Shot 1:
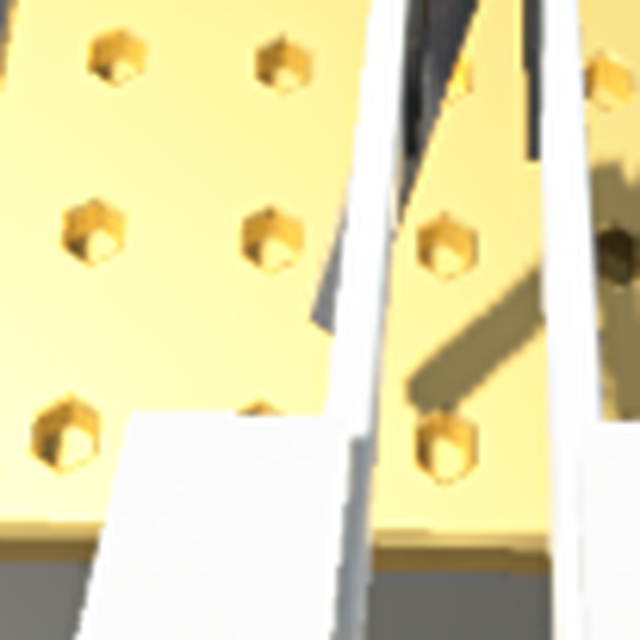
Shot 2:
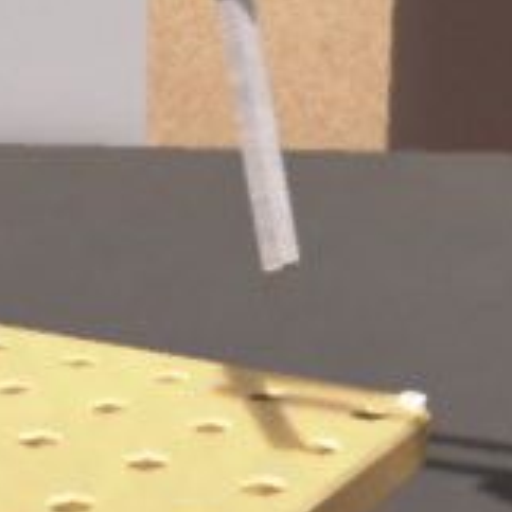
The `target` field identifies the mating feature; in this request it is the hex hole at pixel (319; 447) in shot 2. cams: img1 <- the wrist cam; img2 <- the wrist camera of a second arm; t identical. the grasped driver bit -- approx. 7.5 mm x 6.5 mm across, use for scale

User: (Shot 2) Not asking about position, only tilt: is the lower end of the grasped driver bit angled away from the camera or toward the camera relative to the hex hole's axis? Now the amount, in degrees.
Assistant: Toward, 15 deg

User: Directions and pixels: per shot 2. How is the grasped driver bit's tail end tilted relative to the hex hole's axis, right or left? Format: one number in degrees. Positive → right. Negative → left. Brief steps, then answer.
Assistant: Lower end at (281, 267)
30 mm back along its center line: (252, 100)
If it were straight, that would be at (285, 96)
The difference has a component of 34.3 px left
At about 5.76 px/mm, that's 34.3 / 5.76 = 6.0 mm
Its tail end leans asin(6.0 / 30) = 12° that way, so its lower end points right
Answer: -12

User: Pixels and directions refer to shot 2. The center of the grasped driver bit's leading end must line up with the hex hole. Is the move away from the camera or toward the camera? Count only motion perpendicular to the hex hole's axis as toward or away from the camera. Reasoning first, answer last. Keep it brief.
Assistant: Shot 2: lower end at (281, 267), hex hole at (319, 447)
Shot 1: lower end at (336, 312), hex hole at (445, 444)
Let g be the gap along the axis, d the offset away from shot 2's camera, and s the offset to the right in shot 2
s ≈ -7.9 mm
In shot 2 it looks 31.6 mm out along the axis: 0.94 g + 0.35 d + 0.01 s = 31.6
In shot 1 it looks -16.2 mm across the axis (right is positive): 0.68 d + 0.73 s = -16.2
Solving: g = 39.4 mm, d = -15.3 mm
Answer: Away
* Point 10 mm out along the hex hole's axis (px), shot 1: (455, 415)
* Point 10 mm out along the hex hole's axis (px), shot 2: (320, 399)
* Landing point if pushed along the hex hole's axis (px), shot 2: (277, 475)
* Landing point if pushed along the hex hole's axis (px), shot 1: (309, 439)

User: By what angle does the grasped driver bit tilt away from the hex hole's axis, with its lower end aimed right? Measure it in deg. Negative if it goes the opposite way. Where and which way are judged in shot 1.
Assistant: -3
